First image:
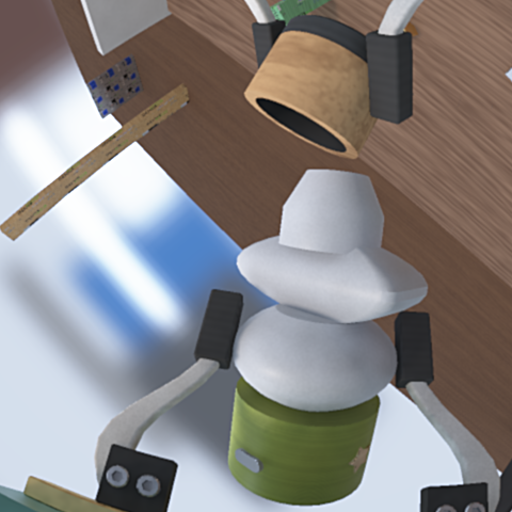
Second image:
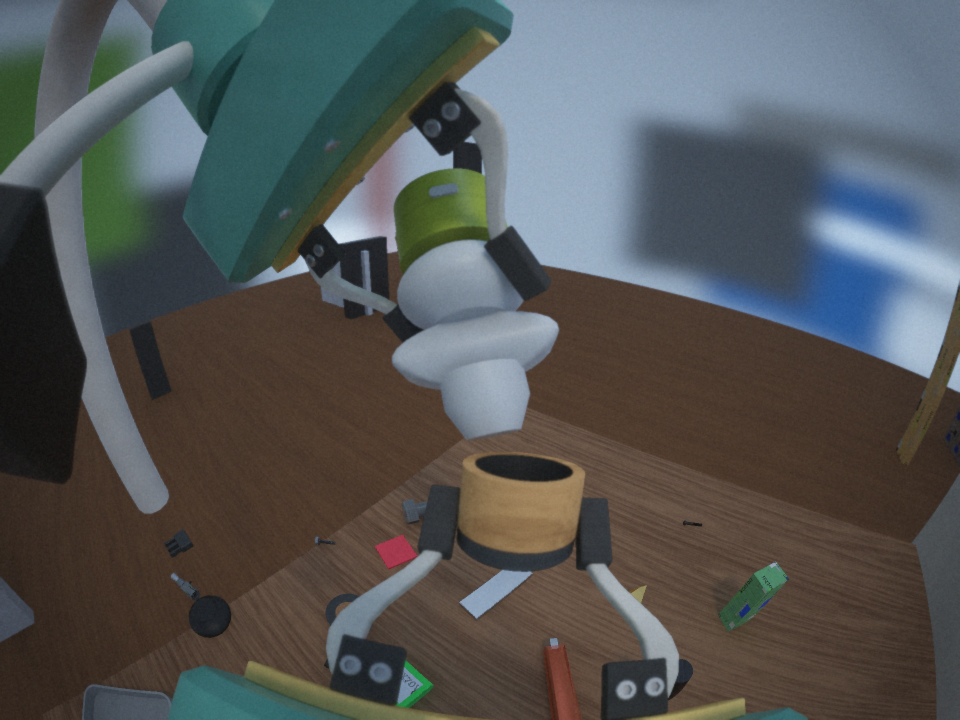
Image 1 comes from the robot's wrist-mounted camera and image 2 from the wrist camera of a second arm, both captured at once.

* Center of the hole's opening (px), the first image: (300, 125)
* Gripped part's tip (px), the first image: (338, 174)
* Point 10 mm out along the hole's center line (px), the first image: (283, 155)
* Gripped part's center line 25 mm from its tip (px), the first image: (328, 258)
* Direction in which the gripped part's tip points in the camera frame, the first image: [0.12, -0.99, 0.10]
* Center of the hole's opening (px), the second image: (524, 466)
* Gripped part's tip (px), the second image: (494, 435)
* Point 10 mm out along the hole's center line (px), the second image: (527, 435)
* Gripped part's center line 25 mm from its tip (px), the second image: (479, 365)
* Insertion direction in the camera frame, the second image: [-0.09, 1.00, 0.00]
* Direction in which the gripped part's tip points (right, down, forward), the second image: [0.20, 0.94, -0.27]
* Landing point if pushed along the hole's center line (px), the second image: (492, 453)
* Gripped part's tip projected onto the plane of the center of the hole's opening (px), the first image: (348, 155)
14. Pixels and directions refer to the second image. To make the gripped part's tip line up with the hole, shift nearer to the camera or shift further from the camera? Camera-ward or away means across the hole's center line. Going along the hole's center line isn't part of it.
Nearer
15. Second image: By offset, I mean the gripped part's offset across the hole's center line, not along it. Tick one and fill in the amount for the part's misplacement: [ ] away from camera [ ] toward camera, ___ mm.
Away from camera, 13.2 mm
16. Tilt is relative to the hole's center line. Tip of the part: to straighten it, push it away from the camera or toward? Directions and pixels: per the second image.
Away
